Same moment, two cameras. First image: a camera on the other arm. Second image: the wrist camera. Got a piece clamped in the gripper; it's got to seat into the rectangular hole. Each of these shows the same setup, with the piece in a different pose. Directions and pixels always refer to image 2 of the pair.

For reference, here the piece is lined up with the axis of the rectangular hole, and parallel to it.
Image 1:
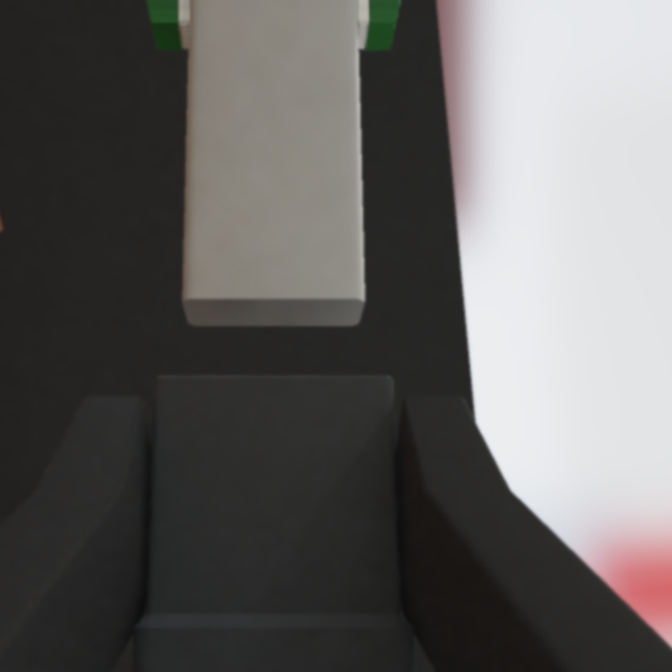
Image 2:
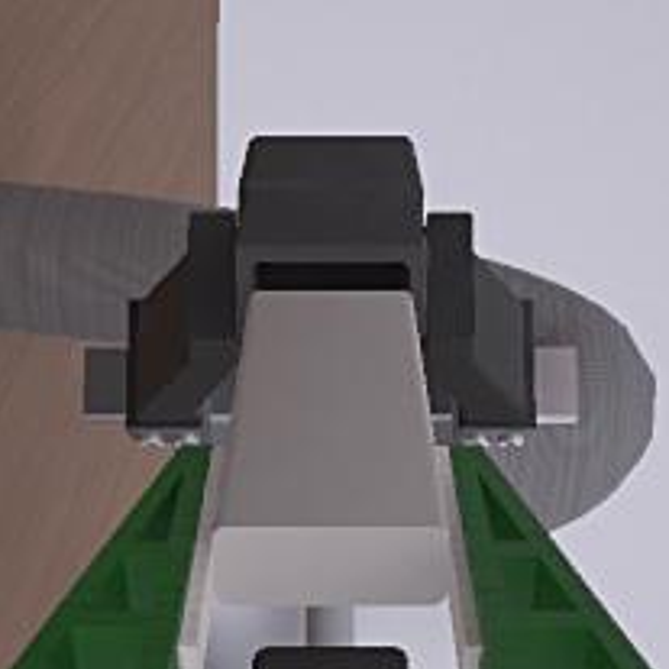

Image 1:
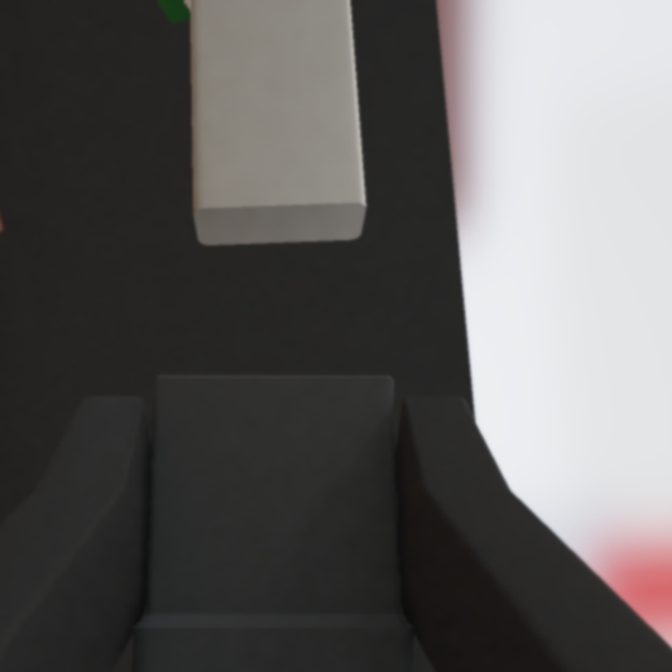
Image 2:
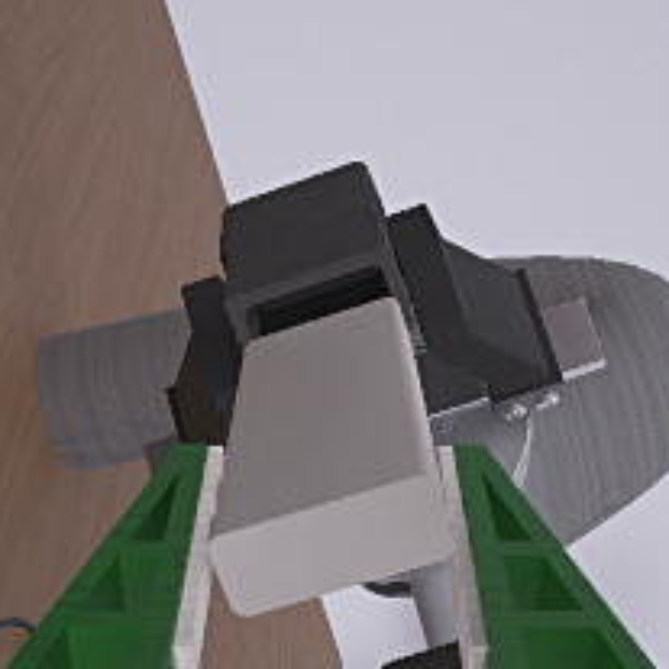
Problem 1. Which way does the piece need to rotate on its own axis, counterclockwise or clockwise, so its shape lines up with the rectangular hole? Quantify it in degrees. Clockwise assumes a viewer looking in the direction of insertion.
0 deg
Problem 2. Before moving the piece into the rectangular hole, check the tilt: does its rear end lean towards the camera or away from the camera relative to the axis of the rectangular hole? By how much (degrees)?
3 deg towards
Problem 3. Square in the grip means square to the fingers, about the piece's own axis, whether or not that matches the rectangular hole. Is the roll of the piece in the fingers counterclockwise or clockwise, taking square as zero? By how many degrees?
18 deg counterclockwise
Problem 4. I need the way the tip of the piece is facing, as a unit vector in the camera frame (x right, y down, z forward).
[-0.01, -0.42, 0.91]
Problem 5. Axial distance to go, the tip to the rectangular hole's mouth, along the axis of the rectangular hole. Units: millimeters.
27.3 mm

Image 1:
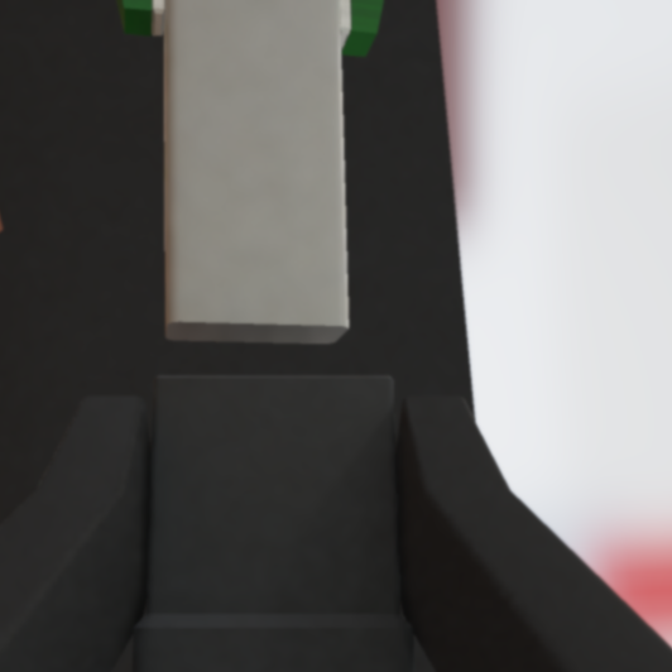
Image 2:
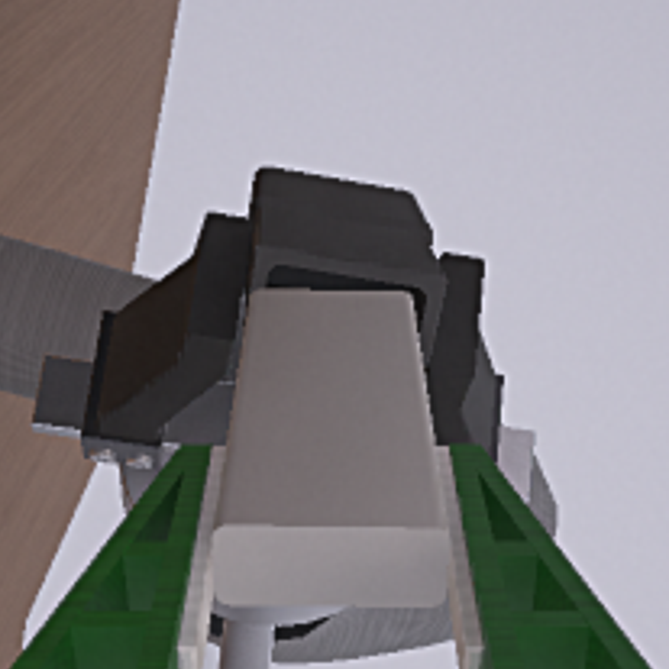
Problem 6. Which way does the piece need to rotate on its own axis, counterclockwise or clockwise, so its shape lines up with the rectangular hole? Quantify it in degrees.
10 deg clockwise
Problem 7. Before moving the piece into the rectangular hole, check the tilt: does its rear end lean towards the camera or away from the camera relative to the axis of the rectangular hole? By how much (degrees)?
5 deg away
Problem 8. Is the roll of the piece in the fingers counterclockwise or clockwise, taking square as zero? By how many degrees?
1 deg clockwise
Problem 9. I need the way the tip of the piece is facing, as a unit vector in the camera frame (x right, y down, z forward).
[0.00, -0.52, 0.86]
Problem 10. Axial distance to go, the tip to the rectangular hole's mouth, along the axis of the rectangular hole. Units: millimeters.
8.8 mm

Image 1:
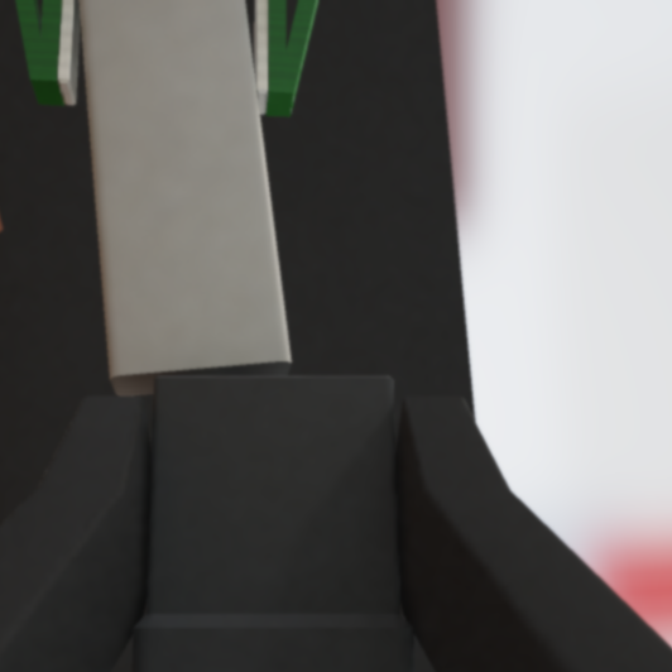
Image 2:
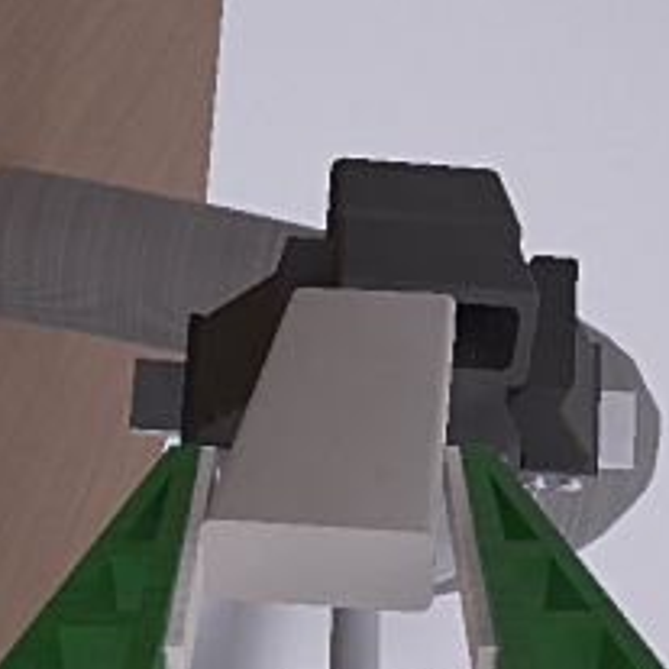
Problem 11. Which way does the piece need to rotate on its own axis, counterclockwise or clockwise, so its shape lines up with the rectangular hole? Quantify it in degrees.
4 deg clockwise
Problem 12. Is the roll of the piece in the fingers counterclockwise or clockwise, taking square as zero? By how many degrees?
0 deg
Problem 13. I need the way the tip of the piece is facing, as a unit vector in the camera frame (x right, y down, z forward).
[0.12, -0.51, 0.85]
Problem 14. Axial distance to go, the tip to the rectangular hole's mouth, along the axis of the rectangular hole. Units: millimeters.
2.7 mm
